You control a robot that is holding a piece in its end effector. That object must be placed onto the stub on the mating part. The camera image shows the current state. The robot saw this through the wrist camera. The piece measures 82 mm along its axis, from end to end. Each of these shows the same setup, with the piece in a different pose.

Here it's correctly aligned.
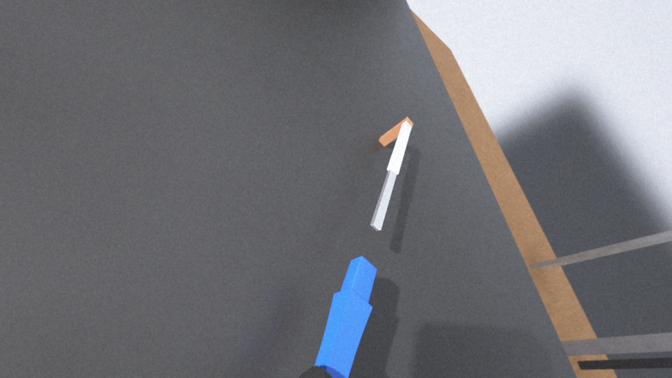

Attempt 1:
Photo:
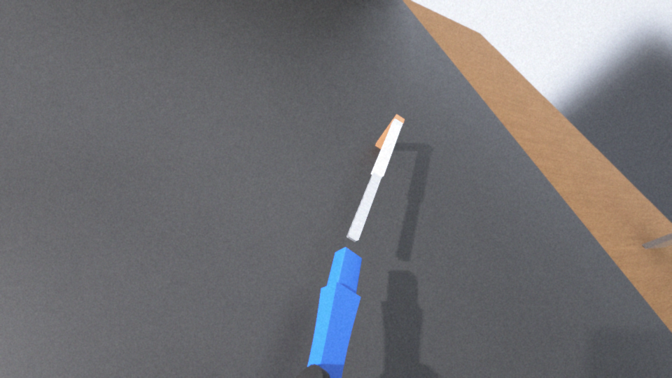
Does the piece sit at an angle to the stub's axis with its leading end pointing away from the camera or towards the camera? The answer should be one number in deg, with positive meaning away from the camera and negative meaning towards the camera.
0
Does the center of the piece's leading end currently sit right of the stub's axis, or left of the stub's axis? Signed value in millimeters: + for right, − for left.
1.2
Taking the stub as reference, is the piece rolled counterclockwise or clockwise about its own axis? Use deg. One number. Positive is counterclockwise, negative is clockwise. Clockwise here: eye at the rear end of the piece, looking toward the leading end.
-16
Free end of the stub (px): (352, 239)
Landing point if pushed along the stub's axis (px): (354, 239)

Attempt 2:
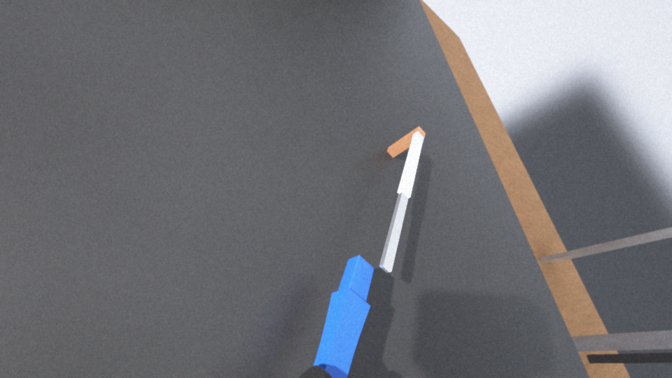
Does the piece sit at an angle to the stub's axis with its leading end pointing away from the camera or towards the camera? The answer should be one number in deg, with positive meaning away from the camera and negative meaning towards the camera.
2
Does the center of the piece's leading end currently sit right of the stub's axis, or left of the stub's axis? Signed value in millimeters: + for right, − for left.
-11.5
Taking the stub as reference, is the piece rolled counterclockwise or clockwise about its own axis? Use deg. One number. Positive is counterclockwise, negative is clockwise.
0
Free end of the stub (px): (385, 270)
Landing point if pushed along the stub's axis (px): (361, 263)

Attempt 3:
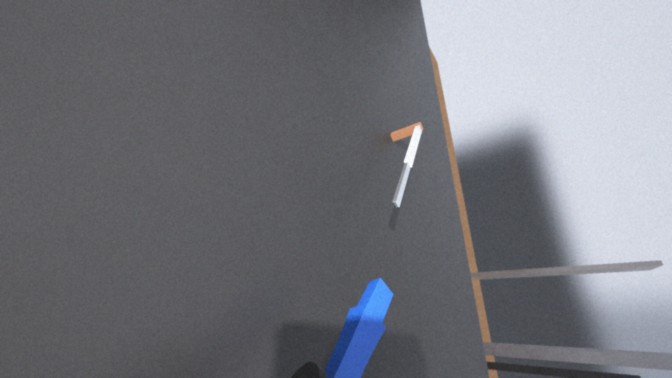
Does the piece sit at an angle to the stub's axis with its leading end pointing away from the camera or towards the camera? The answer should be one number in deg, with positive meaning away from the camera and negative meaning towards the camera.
9
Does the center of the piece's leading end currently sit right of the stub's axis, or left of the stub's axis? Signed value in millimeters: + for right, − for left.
4.8
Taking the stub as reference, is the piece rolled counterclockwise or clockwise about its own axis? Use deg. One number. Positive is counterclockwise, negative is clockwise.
16
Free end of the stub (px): (395, 204)
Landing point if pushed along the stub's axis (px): (403, 202)

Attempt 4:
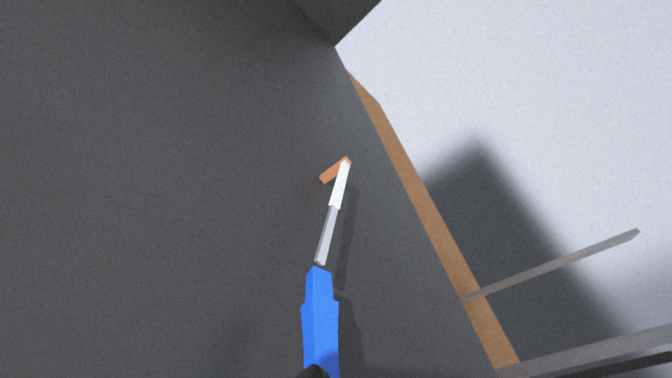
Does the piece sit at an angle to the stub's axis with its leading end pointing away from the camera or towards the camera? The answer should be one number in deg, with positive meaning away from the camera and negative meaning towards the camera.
6
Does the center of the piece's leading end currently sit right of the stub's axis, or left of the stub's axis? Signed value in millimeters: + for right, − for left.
1.2
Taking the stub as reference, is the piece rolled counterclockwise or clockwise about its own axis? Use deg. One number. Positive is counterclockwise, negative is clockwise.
18
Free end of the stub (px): (319, 263)
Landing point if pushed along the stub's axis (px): (321, 264)

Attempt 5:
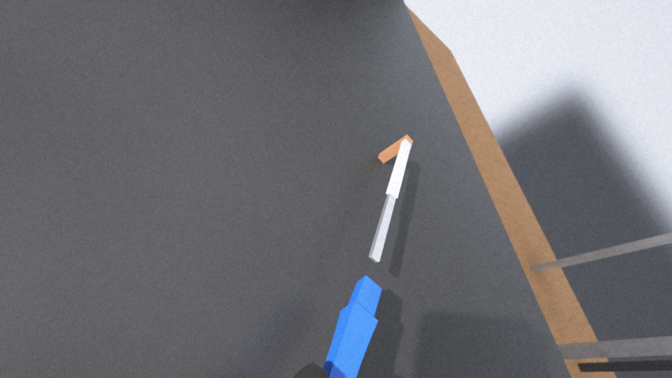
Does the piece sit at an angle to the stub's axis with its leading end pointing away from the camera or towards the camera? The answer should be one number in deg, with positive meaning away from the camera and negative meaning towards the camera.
13
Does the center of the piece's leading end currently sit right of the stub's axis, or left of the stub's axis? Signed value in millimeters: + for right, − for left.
1.3
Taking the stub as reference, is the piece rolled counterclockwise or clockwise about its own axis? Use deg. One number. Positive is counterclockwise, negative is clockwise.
11
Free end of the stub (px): (373, 260)
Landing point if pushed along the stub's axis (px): (375, 264)

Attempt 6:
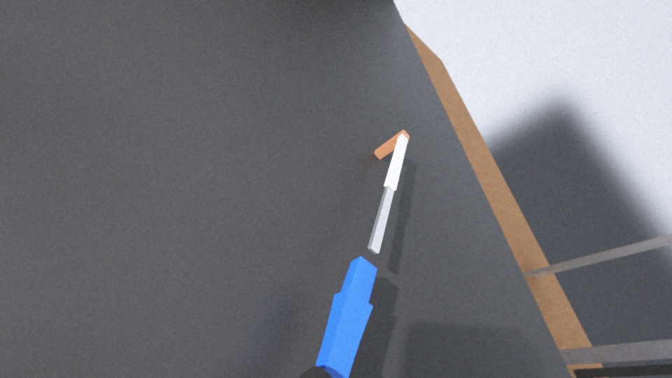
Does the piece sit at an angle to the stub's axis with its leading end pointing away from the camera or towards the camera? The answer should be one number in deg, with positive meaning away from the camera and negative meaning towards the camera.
-2
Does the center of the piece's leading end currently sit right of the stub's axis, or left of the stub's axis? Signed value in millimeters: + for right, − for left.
-2.3
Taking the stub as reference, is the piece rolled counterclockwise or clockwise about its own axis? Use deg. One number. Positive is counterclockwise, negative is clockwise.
6
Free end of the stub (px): (373, 251)
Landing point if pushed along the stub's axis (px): (368, 250)

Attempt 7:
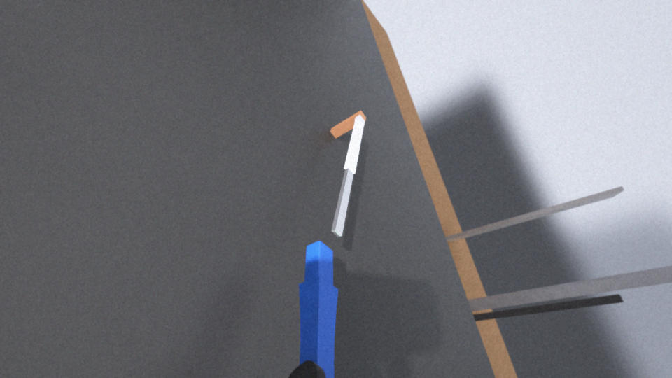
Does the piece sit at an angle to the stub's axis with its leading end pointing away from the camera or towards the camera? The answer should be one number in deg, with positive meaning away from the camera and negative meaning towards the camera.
-1
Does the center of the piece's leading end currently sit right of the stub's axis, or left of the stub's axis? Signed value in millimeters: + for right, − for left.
-6.5
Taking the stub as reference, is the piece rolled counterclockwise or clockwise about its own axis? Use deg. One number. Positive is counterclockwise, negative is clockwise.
-3
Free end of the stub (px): (336, 234)
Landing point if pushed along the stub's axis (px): (326, 223)
